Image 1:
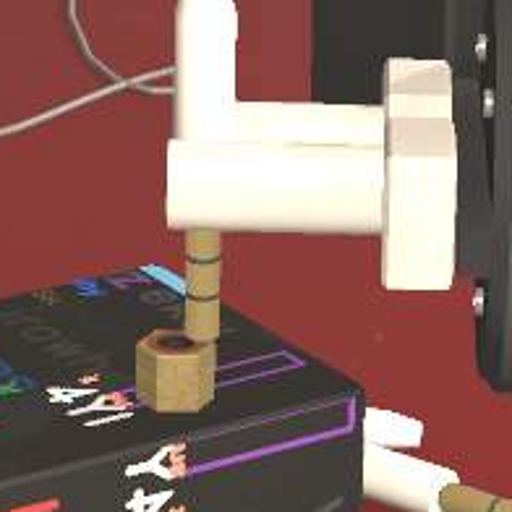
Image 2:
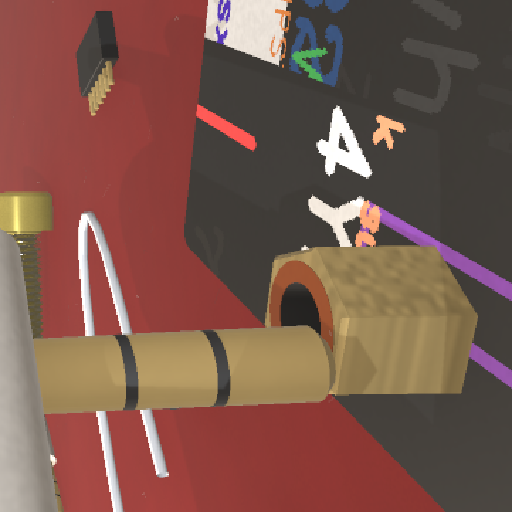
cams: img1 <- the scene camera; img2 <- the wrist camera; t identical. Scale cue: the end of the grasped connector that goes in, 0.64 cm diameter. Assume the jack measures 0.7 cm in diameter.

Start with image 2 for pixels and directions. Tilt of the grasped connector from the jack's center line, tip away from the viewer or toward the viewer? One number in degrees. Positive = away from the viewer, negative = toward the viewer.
-3.9
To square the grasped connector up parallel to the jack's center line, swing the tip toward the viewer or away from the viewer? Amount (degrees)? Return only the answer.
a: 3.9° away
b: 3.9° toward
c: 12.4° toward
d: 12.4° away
a
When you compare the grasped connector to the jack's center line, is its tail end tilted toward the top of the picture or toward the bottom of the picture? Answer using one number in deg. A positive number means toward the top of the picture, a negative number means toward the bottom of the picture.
-2.1
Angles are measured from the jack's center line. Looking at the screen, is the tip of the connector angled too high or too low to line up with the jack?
Too high
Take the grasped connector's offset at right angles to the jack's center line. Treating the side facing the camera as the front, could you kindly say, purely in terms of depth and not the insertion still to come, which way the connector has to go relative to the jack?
Toward the back
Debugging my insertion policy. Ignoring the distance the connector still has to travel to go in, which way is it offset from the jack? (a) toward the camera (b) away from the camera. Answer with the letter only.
a
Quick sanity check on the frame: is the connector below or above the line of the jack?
Below
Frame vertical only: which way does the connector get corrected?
Toward the top
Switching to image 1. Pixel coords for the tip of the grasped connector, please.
(201, 337)
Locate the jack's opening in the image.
(175, 342)
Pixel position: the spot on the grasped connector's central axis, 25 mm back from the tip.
(203, 214)
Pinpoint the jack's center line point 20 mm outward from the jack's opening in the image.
(176, 240)
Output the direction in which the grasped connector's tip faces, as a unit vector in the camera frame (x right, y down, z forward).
[-0.05, 0.87, 0.50]
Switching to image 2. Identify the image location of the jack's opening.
(299, 321)
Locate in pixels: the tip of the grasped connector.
(322, 362)
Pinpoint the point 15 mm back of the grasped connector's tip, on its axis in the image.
(145, 370)
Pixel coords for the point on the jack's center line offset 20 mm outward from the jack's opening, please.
(80, 323)
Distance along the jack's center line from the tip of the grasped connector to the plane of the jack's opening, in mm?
0 mm
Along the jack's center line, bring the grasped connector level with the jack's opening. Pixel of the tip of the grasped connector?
(326, 362)
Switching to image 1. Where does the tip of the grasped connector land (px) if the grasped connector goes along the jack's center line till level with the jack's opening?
(201, 339)
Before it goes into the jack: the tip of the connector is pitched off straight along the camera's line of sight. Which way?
Away from the lens
